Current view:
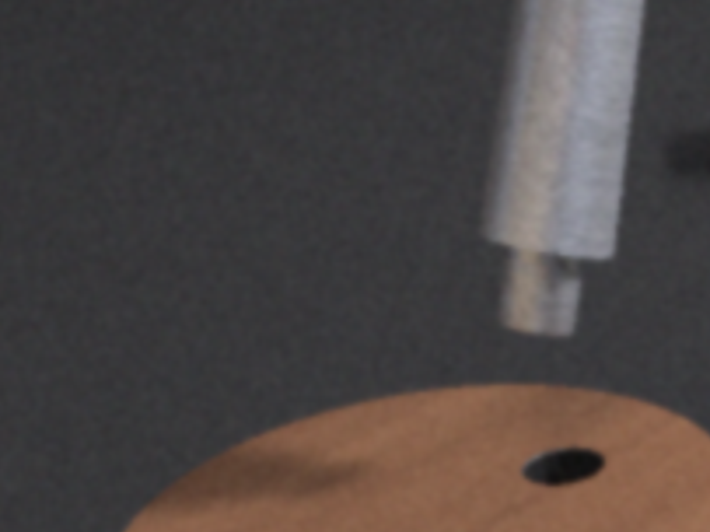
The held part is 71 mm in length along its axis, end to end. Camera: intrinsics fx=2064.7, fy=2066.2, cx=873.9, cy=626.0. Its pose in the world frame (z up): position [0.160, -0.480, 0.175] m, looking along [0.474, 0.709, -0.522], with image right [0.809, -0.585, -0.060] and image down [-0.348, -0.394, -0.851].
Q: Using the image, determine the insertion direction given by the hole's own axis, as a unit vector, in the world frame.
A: [0.00, 0.00, -1.00]
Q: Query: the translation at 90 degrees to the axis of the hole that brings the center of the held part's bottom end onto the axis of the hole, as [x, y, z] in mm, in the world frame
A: [0.1, -1.3, 0.0]
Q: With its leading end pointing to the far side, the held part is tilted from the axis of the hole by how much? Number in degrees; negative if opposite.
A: -13
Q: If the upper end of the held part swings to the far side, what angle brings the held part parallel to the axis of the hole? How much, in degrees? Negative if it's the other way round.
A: -13
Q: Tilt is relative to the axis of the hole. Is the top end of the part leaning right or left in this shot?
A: Right.
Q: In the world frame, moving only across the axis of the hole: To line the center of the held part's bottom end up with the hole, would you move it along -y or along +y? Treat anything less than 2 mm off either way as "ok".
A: ok
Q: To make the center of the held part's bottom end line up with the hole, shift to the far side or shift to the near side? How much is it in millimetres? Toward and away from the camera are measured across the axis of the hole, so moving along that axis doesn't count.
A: 1.1 mm to the near side
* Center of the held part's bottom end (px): (534, 327)
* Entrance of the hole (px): (563, 466)
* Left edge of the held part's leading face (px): (495, 321)
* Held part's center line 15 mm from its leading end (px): (558, 150)
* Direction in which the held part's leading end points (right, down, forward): [-0.18, 0.95, 0.26]
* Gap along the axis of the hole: 12.8 mm
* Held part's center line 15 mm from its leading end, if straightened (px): (507, 157)
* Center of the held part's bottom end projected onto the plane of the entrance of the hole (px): (555, 461)
